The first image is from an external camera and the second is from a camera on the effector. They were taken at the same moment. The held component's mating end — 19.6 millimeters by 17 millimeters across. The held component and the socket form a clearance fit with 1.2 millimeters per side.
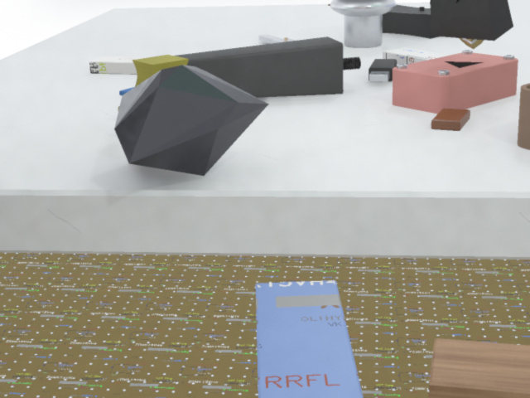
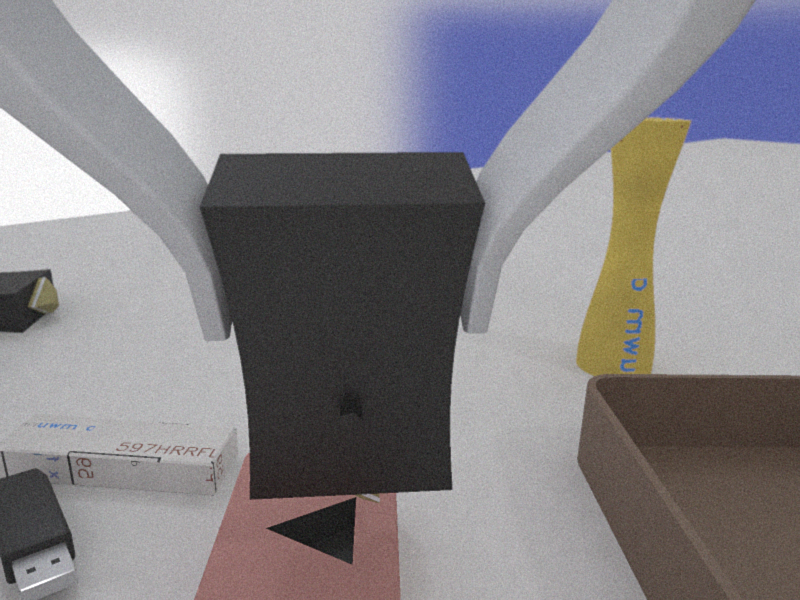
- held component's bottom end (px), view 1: (473, 46)
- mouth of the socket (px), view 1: (462, 63)
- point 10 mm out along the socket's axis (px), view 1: (463, 46)
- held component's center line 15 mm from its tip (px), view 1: (470, 21)
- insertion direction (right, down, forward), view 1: [0.03, 0.94, 0.33]
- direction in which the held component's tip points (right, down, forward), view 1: [0.24, 0.85, 0.48]
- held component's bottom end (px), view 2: (352, 484)
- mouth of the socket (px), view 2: (324, 528)
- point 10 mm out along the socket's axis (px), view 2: (324, 491)
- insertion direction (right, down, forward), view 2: [-0.02, 0.94, 0.34]
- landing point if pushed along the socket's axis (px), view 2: (352, 523)
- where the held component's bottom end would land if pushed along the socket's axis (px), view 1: (473, 64)
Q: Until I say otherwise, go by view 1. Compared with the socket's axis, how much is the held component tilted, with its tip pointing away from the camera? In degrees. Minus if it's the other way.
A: 13
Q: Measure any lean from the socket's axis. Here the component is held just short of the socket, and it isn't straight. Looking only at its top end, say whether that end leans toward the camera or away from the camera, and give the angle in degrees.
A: Toward the camera, 13°
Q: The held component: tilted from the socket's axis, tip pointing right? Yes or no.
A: yes
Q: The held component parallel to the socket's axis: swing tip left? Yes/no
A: yes
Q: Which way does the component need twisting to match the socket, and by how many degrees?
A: Clockwise, 3°
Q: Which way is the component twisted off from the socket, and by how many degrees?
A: Counterclockwise, 3°
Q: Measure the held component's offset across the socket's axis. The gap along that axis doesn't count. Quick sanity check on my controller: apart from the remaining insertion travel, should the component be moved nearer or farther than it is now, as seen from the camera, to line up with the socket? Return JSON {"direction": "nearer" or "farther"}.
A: {"direction": "farther"}
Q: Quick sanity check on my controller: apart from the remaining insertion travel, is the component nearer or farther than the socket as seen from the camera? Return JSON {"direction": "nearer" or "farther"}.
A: {"direction": "nearer"}
